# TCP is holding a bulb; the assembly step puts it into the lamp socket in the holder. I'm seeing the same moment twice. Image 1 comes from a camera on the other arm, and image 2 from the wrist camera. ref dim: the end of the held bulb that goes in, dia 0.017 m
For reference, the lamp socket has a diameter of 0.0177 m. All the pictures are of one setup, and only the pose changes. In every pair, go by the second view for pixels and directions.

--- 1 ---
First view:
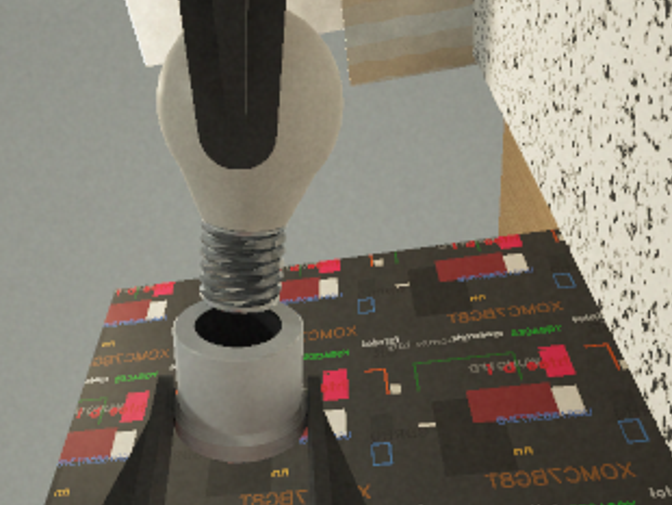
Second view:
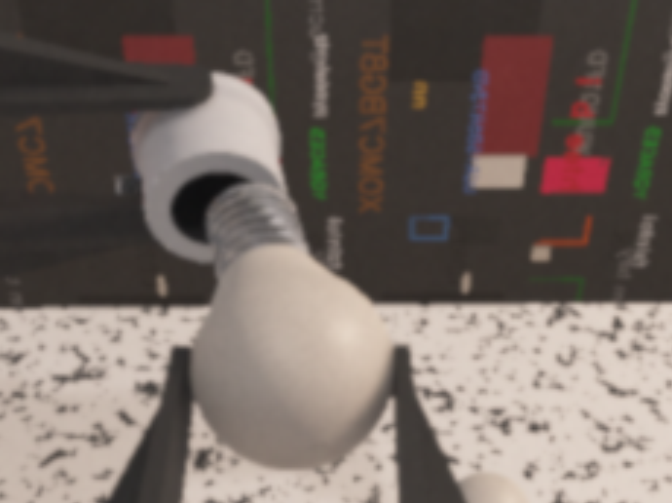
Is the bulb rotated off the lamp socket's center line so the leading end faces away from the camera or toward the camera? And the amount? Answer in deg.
toward, 4 degrees
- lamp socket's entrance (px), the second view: [217, 209]
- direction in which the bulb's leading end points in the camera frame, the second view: [-0.26, -0.75, 0.60]

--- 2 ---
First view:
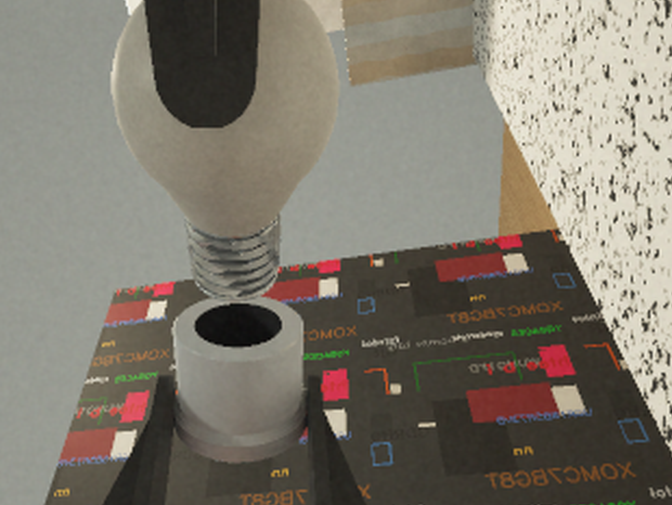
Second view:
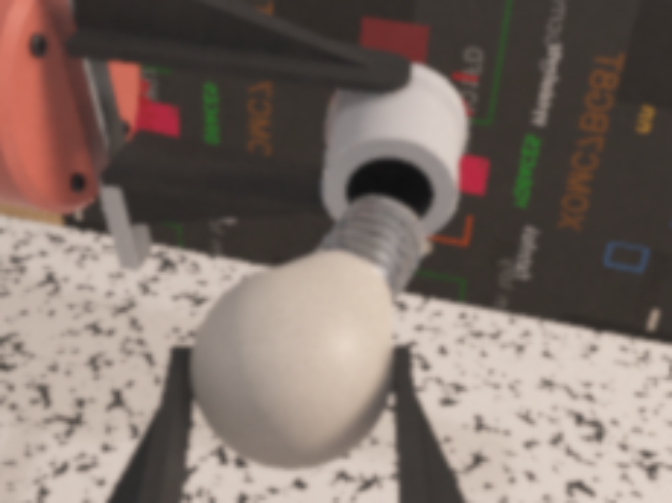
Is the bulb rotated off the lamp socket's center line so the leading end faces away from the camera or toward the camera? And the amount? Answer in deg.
toward, 2 degrees
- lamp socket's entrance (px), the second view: [389, 194]
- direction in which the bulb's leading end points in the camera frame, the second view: [0.42, -0.68, 0.60]

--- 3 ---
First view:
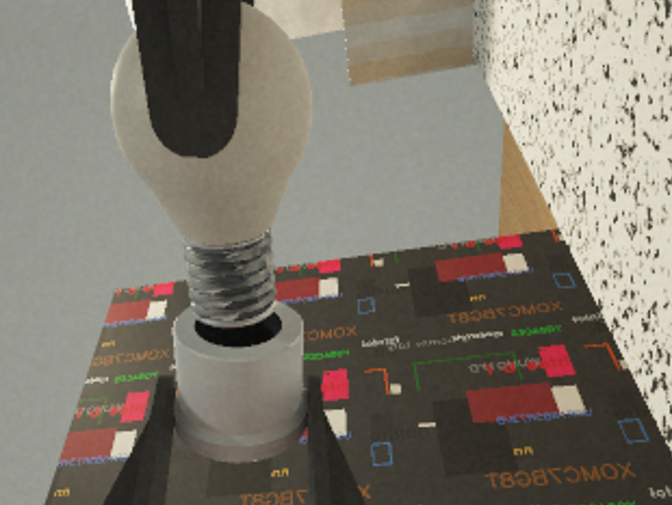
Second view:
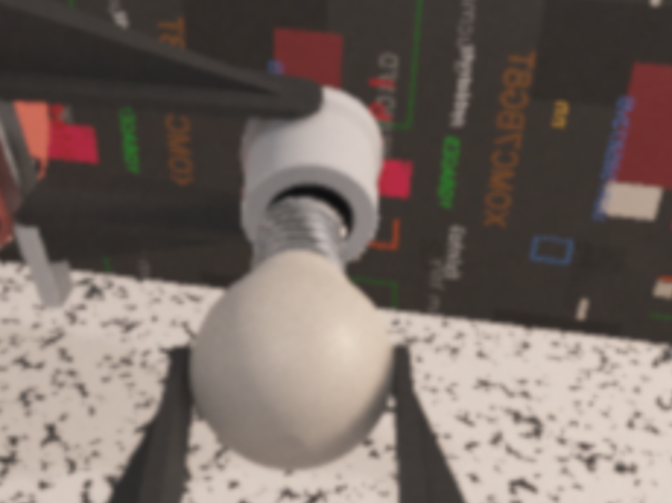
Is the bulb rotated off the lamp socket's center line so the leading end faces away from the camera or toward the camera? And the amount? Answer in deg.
away, 4 degrees
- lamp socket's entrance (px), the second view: [310, 219]
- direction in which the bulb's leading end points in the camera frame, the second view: [-0.01, -0.69, 0.73]

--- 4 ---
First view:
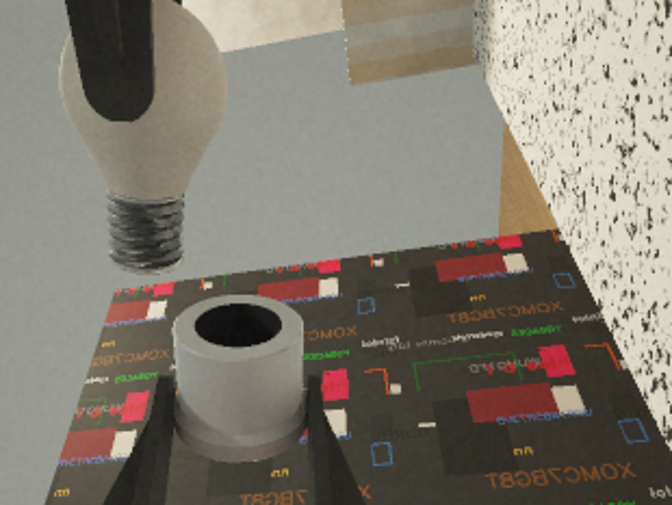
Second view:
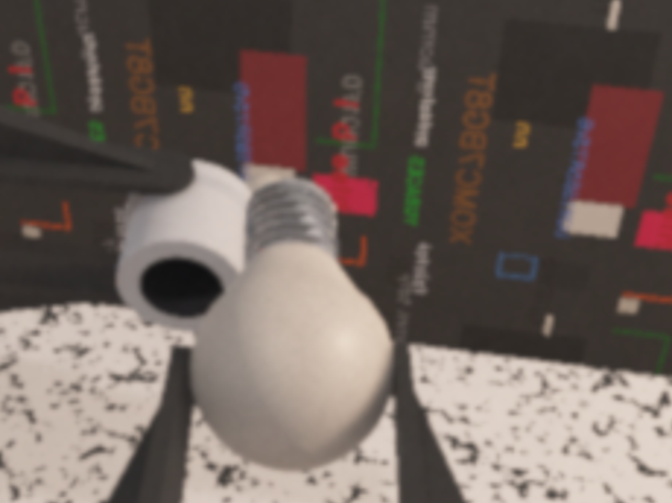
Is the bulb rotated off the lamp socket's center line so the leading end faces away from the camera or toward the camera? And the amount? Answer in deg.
toward, 5 degrees
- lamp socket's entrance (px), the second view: [181, 288]
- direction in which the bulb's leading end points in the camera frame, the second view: [-0.06, -0.79, 0.61]
